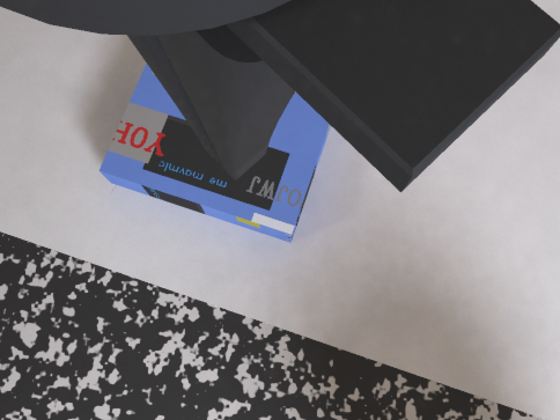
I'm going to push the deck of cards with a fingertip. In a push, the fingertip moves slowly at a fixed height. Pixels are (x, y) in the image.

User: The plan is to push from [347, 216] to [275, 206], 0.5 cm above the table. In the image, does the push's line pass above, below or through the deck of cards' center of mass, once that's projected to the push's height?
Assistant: Below it

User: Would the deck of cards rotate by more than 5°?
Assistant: Yes.
